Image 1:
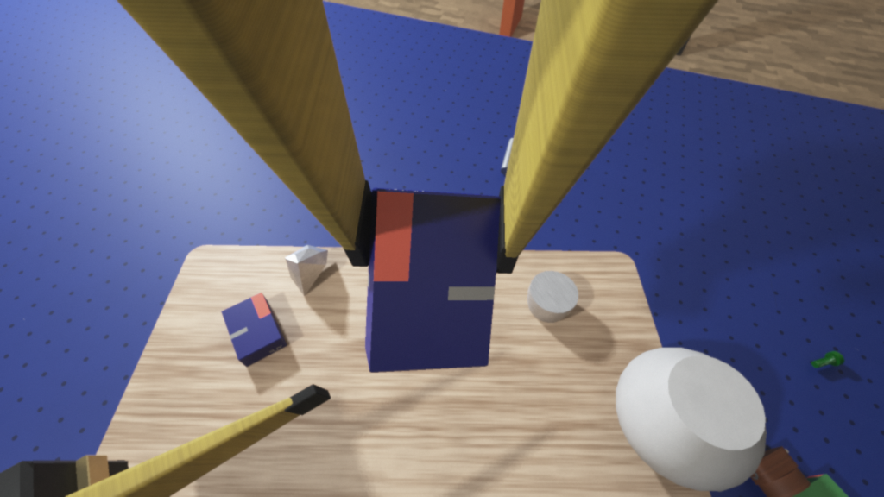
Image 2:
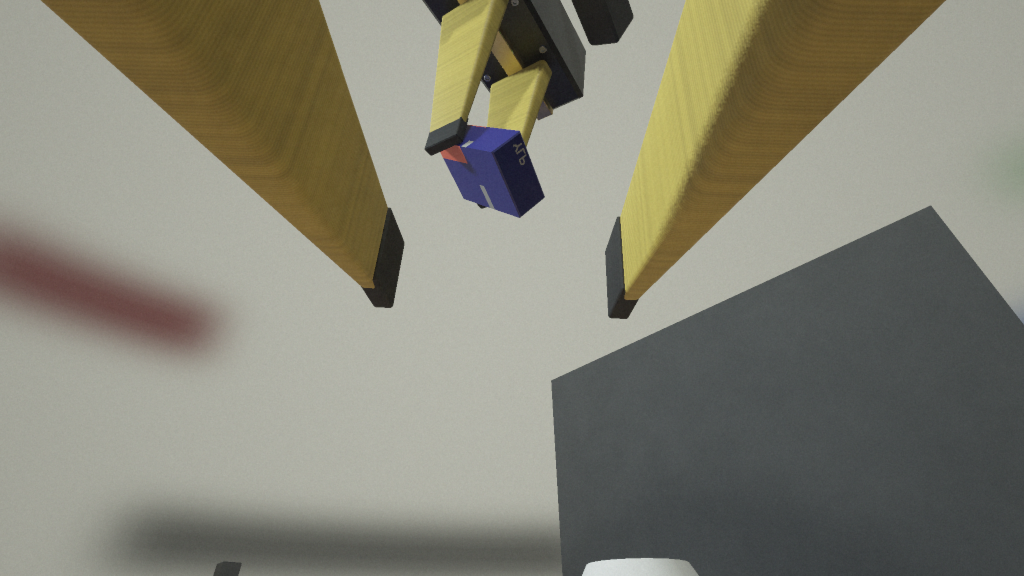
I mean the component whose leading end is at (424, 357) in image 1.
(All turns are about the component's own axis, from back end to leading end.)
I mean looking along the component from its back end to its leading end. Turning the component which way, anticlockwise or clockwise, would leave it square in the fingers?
clockwise
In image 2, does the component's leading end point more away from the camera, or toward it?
toward
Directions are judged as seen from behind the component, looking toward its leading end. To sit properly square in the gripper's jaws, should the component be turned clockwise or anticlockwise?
clockwise
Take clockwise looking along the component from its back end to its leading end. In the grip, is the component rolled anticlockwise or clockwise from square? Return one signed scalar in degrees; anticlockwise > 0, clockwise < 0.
17
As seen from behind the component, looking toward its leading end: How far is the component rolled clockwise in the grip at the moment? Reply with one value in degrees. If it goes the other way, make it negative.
-17
